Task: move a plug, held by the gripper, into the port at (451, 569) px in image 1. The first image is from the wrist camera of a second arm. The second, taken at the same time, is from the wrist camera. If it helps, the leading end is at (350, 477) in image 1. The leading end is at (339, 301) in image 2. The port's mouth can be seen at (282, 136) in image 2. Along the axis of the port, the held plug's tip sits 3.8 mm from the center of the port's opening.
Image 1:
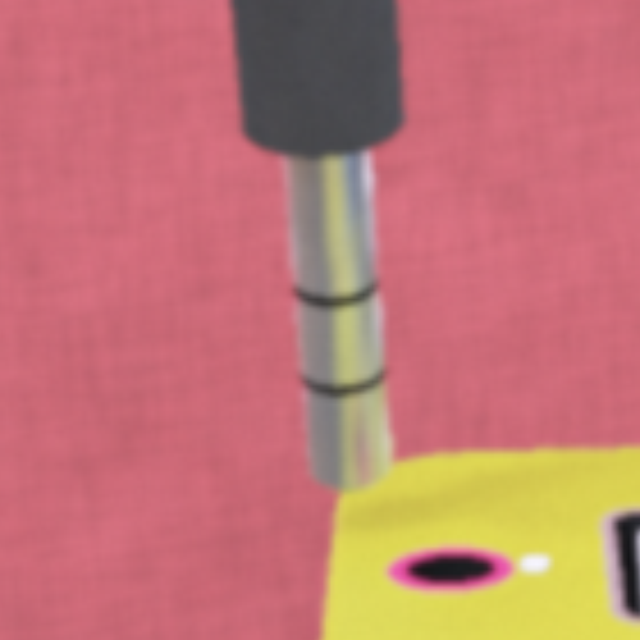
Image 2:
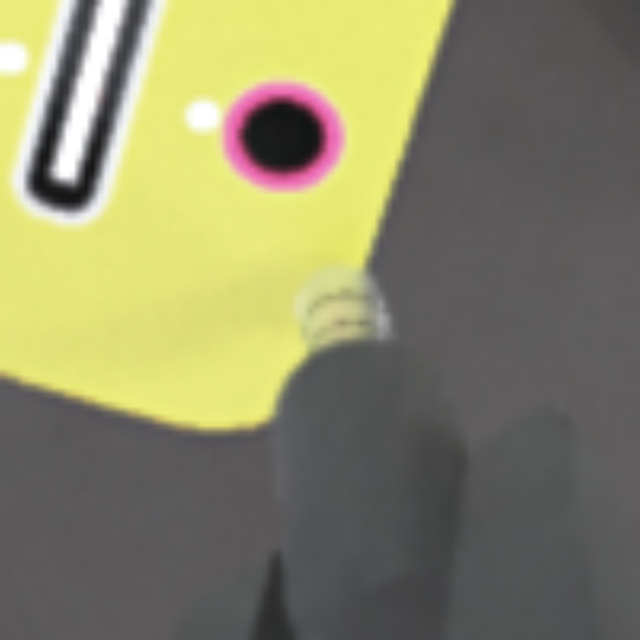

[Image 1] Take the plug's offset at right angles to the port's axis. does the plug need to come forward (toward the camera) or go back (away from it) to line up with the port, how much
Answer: forward, 11 mm
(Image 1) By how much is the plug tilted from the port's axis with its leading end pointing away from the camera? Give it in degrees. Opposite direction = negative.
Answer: 12.5
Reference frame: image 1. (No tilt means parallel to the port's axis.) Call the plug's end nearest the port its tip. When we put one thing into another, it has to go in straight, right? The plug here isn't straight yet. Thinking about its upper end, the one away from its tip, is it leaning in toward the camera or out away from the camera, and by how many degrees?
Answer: In toward the camera, 12.5 degrees.
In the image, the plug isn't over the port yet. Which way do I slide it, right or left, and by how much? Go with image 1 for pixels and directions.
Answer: Right, 7 mm
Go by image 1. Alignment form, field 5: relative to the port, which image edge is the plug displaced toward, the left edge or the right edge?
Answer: Left edge
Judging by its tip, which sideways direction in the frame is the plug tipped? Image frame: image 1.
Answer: Right
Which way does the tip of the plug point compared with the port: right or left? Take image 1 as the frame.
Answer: Right
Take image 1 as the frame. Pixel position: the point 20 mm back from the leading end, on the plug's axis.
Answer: (332, 245)
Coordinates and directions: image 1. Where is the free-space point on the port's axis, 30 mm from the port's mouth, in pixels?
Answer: (438, 174)
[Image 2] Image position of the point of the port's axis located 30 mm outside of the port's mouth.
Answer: (258, 317)
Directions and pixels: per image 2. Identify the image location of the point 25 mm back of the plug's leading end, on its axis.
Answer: (359, 399)
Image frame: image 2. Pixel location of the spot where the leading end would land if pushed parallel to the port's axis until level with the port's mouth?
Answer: (340, 279)
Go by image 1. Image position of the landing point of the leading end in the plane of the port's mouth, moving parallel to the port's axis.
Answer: (352, 524)
